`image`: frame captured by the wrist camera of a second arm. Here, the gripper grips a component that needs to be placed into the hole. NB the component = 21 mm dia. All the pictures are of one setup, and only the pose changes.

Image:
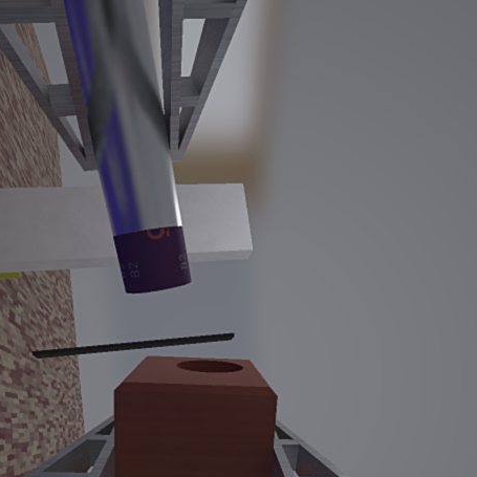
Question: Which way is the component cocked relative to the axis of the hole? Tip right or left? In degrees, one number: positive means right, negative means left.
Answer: 11.6
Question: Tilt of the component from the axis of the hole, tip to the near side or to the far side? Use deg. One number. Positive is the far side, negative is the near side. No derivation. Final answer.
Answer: 7.2
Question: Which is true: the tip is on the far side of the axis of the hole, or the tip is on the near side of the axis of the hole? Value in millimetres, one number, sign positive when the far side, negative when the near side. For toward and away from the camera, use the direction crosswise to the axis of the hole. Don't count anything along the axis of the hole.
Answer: 5.3
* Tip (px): (159, 287)
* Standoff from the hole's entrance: 23.7 mm

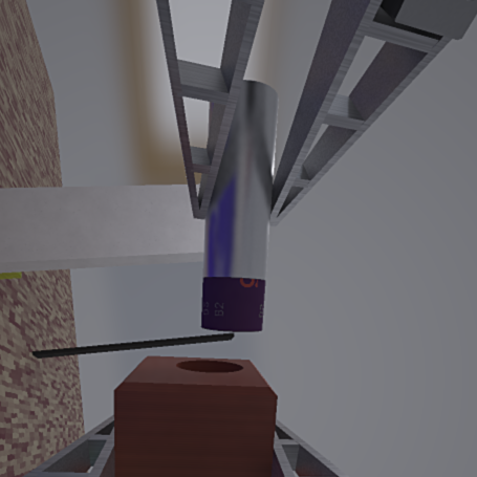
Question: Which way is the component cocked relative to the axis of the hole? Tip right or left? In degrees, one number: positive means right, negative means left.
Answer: 0.0
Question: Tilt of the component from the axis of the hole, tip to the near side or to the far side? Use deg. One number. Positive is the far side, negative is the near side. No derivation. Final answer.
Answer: 0.0
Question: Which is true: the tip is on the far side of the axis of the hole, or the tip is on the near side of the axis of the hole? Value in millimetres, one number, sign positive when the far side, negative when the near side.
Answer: 11.2
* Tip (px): (231, 329)
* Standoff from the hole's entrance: 11.0 mm

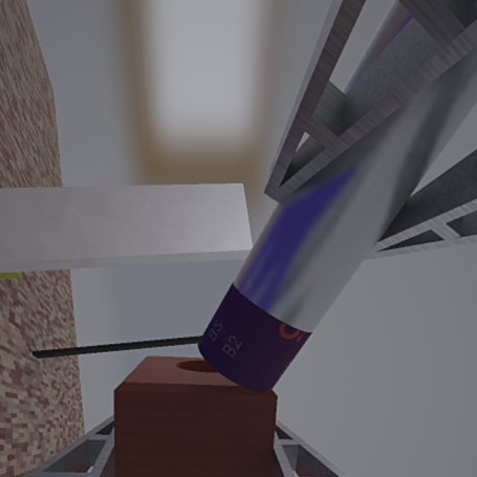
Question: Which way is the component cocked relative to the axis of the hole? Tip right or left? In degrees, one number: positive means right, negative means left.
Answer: -26.8
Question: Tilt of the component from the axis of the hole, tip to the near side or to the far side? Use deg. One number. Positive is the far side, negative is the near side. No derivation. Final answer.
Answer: 14.4
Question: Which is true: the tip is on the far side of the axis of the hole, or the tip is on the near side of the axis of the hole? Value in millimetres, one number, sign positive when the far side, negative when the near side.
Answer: -28.6
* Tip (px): (235, 365)
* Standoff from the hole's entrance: 5.8 mm
